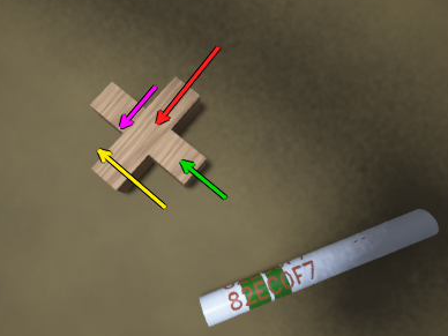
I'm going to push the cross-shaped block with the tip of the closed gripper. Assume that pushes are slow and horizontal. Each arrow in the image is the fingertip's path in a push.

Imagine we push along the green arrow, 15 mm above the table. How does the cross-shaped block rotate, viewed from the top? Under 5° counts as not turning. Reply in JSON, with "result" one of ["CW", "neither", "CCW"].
{"result": "neither"}
